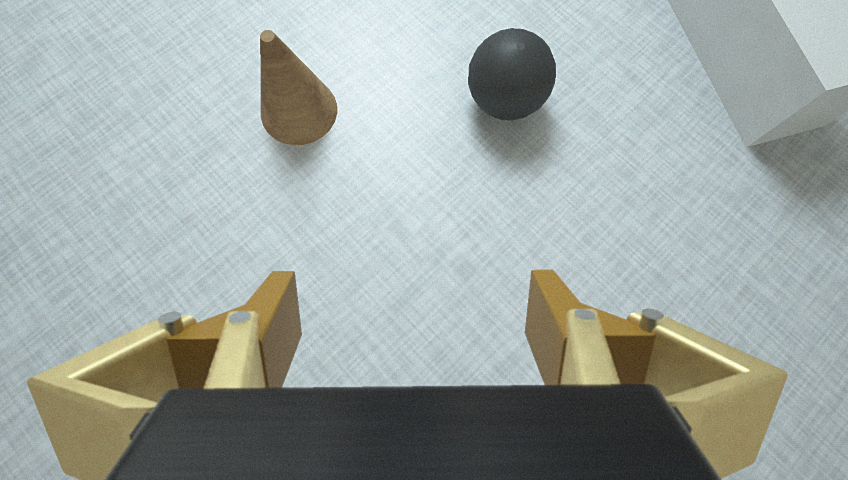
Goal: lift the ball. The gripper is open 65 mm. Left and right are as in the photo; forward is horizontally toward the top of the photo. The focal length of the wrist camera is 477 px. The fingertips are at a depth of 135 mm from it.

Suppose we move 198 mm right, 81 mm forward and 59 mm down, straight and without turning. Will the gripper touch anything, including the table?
No
